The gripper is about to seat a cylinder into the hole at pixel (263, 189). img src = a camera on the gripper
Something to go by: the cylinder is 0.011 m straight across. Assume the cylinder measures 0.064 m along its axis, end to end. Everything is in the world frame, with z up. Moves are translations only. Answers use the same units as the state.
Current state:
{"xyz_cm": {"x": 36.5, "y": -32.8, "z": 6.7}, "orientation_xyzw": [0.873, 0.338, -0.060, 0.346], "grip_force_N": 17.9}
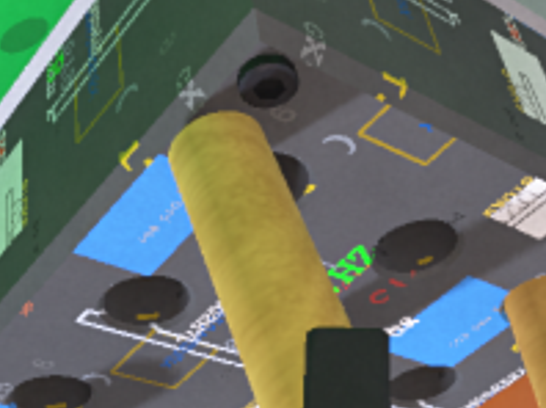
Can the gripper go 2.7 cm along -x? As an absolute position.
{"x": 33.8, "y": -32.8, "z": 6.7}
